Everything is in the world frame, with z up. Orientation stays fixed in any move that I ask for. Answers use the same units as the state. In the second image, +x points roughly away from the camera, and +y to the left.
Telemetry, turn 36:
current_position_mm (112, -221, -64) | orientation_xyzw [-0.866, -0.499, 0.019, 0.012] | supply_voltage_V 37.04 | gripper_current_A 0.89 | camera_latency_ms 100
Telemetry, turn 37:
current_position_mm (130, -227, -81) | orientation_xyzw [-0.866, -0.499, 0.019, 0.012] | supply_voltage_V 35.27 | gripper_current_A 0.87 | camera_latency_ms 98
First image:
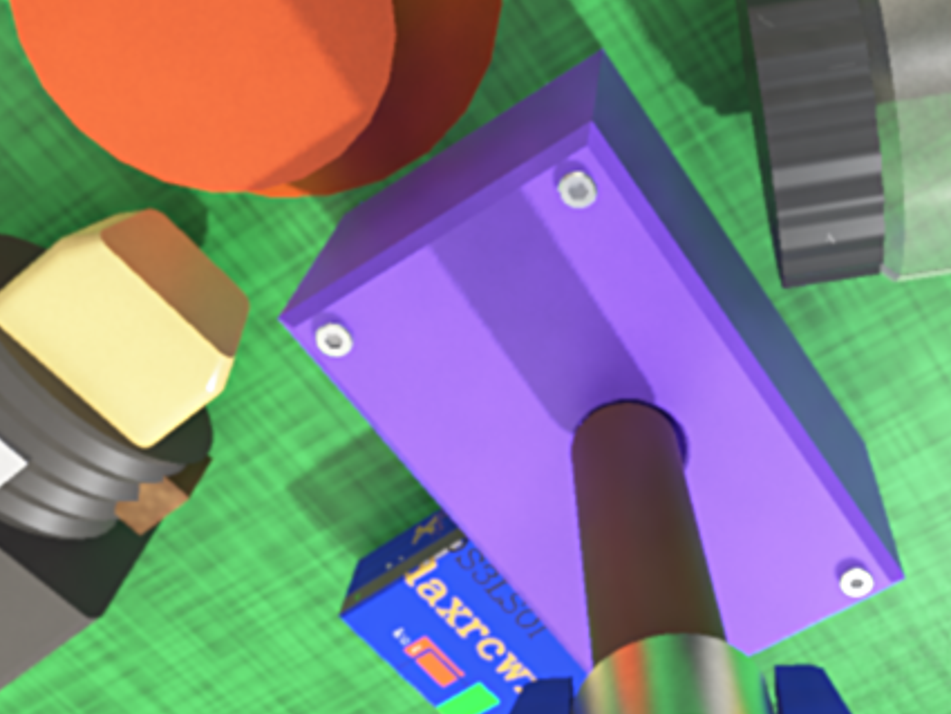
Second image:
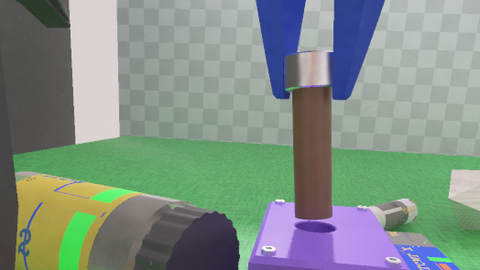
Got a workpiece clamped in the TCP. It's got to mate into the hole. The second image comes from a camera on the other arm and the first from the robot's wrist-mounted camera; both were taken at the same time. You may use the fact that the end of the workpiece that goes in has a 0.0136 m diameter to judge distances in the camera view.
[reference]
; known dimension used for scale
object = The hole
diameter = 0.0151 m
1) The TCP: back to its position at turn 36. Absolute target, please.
(112, -221, -64)
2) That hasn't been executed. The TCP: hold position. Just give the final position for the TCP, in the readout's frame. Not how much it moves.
(130, -227, -81)
